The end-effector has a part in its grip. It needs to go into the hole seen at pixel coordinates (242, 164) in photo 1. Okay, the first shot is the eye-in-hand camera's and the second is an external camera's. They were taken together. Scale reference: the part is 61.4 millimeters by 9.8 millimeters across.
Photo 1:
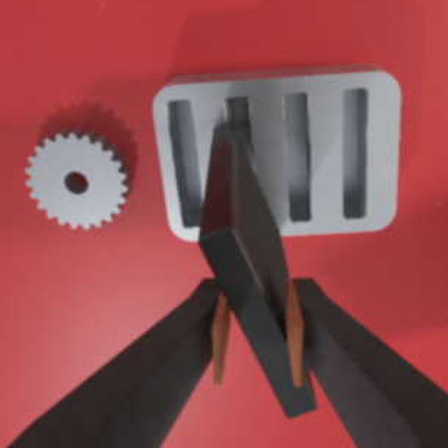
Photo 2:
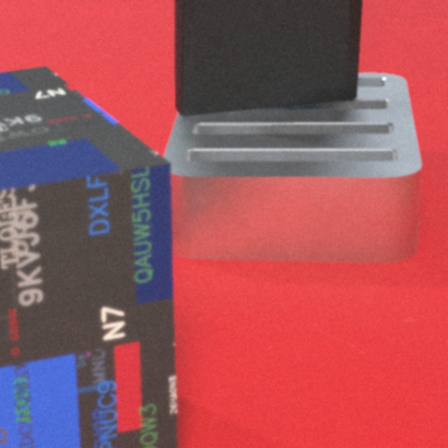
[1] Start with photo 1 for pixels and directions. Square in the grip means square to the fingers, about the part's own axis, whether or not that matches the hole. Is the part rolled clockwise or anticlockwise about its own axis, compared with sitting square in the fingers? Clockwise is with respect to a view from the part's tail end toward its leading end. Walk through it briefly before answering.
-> Across its leading end, its midline runs from (239, 186) to (256, 179)
Square in the fingers, that would run from (239, 183) to (257, 182)
So it's rolled about 23° anticlockwise
Final answer: anticlockwise
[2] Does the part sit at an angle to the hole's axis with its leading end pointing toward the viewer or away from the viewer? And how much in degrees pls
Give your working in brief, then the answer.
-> If it were straight, the part would be seen about 20° from end-on
It's seen about 18° from end-on
Its tail end leans 20 - 18 = 2° toward the viewer, so its leading end points away from the viewer
Final answer: away, 2°
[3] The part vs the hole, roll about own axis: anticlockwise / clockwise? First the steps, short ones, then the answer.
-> Across its leading end, its midline runs from (239, 186) to (256, 179)
Matched to the hole, that would run from (239, 183) to (257, 182)
So it's rolled about 19° anticlockwise
Final answer: anticlockwise
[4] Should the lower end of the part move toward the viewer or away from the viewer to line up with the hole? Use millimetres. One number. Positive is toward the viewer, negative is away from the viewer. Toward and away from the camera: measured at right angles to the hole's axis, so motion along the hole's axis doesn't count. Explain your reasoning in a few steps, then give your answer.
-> Photo 1: leading end at (248, 183), hole at (242, 164)
Photo 2: leading end at (265, 103), hole at (293, 104)
Let g be the gap along the axis, d the offset away from photo 1's camera, and s the offset to the right in photo 1
s ≈ 3.9 mm
In photo 1 it looks 8.5 mm out along the axis: 0.31 g + 0.95 d - 0.02 s = 8.5
In photo 2 it looks 0.5 mm out along the axis: 0.96 g + 0.06 d - 0.28 s = 0.5
Solving: g = 1.1 mm, d = 8.7 mm
Final answer: 8.7
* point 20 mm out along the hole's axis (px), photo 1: (240, 178)
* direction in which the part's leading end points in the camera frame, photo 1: [-0.05, -0.38, 0.92]
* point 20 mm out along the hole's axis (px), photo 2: (294, 46)
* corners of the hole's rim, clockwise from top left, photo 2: (202, 100), (388, 99), (389, 108), (199, 109)
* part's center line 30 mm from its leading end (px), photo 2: (267, 17)
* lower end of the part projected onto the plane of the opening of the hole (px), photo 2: (265, 106)
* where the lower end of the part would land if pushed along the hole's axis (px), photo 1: (248, 182)
